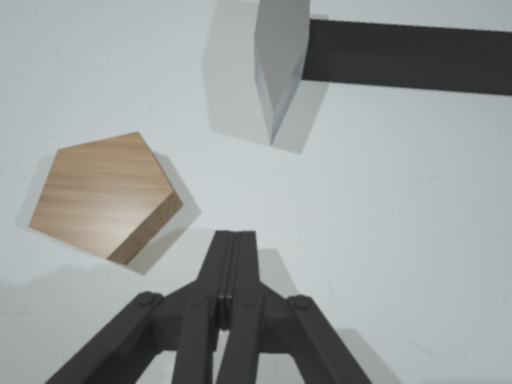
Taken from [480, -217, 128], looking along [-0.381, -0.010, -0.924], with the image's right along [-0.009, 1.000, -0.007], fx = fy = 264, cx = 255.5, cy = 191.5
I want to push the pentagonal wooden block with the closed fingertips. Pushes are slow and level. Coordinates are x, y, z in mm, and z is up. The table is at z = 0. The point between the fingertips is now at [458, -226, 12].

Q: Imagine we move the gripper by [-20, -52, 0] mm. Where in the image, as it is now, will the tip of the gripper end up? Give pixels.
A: [127, 202]

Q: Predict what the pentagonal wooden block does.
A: It slides along with almost no turn.

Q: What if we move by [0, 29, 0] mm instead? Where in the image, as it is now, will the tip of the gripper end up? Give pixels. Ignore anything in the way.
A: [303, 246]

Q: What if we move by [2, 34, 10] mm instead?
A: [319, 245]

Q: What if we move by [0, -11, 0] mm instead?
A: [211, 245]
